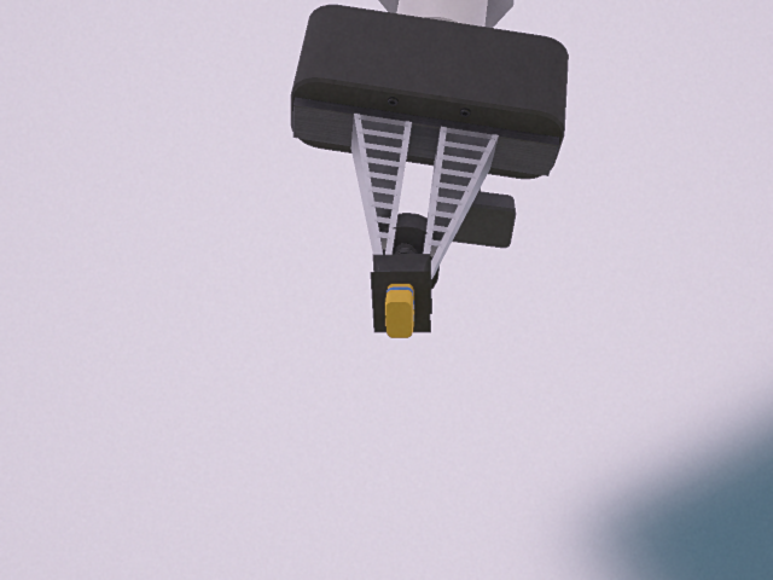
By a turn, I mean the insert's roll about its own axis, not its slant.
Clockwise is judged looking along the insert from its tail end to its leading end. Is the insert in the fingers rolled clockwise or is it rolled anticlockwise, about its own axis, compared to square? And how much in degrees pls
clockwise, 10°

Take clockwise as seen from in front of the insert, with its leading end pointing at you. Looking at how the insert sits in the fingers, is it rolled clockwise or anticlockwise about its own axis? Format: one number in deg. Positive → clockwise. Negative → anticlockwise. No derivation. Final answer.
-10

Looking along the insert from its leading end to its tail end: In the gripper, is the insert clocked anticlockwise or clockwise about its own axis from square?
anticlockwise

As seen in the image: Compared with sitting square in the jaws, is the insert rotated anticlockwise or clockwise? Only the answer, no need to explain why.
anticlockwise
